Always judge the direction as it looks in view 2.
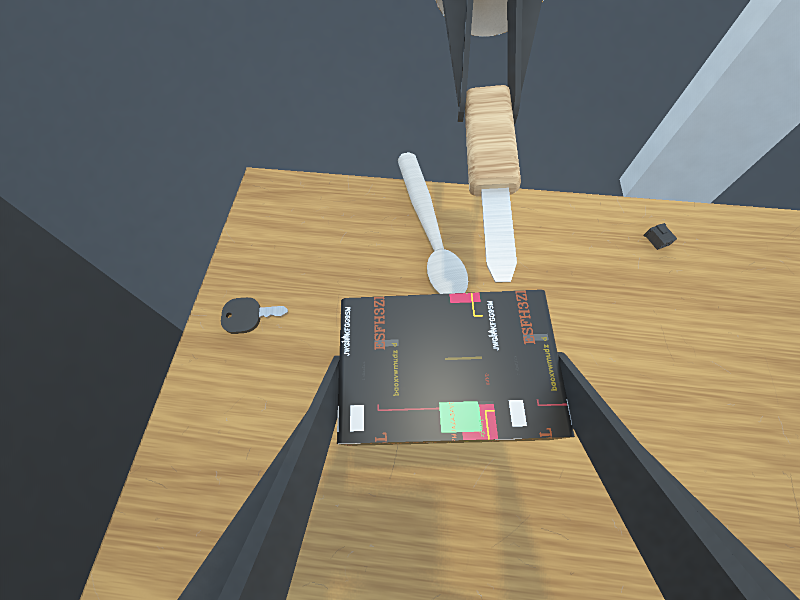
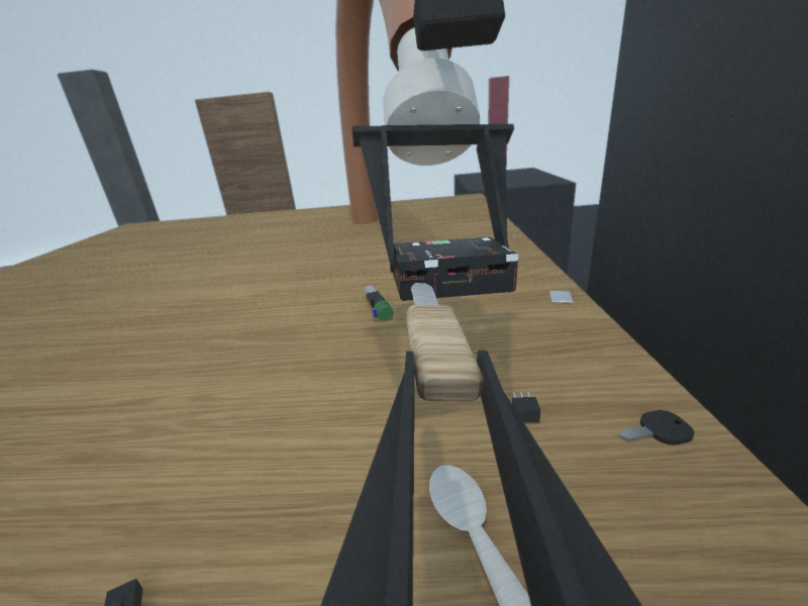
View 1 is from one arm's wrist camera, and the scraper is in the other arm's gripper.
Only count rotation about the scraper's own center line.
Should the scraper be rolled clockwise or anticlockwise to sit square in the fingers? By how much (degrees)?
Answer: Anticlockwise, 5°

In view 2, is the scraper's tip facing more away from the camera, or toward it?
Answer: Away
